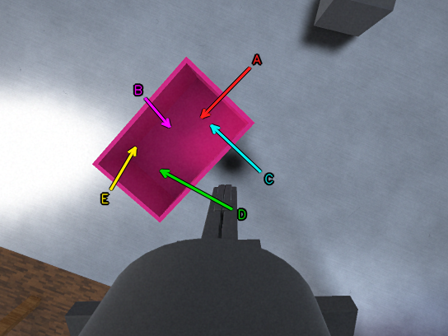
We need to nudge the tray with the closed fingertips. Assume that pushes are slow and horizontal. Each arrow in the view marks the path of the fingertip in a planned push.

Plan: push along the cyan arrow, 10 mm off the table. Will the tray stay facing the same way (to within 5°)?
No
